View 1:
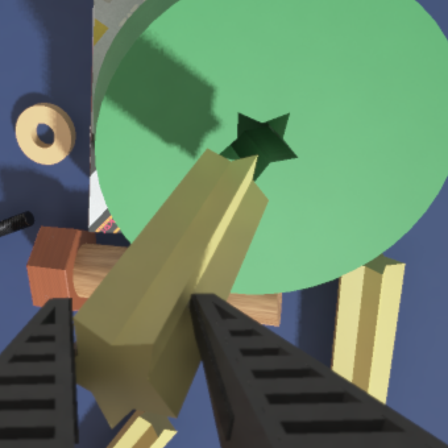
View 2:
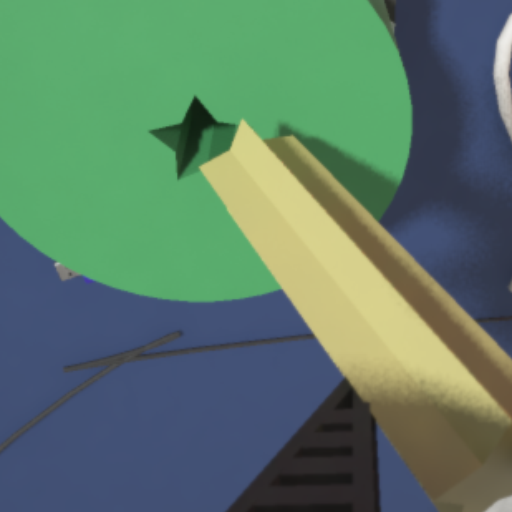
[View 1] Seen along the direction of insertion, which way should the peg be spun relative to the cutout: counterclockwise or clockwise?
It should be spun clockwise.
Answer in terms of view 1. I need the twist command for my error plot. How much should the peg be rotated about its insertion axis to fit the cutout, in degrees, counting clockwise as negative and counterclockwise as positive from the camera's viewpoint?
-2°
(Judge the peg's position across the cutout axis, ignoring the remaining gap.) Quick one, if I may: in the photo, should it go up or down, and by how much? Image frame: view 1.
Up, 5 mm
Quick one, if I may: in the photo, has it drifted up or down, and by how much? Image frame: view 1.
Down, 5 mm
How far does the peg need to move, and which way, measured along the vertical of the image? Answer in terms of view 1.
5 mm toward the top
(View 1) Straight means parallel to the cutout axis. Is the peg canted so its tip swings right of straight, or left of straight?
Right
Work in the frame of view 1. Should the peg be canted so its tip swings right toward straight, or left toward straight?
Left
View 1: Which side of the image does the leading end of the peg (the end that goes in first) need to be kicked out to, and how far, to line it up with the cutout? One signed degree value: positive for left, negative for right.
26°
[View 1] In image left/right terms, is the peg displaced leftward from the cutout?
Yes
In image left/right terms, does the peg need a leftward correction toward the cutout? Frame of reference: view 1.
No
